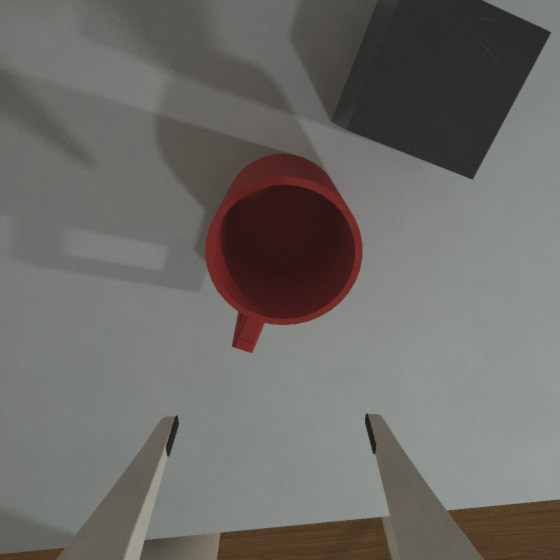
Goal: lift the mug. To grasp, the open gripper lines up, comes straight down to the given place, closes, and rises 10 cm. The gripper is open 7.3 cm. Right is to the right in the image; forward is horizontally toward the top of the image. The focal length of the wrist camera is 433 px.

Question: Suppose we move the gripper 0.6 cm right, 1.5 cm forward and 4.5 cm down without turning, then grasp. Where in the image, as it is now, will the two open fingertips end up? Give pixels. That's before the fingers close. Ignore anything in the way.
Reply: [207, 328] and [362, 327]

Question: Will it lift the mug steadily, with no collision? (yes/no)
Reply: no

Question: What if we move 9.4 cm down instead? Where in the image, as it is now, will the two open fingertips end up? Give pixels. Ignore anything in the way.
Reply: [212, 309] and [335, 308]

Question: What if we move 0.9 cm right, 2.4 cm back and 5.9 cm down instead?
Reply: [223, 379] and [359, 377]

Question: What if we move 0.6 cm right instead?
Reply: [192, 419] and [379, 417]

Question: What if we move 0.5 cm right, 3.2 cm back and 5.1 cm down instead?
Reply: [214, 401] and [352, 399]

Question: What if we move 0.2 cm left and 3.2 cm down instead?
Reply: [189, 371] and [348, 369]

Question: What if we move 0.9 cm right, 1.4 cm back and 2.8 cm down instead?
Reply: [213, 402] and [370, 401]

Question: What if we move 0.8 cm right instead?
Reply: [199, 419] and [385, 417]

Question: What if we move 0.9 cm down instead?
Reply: [183, 404] and [361, 402]
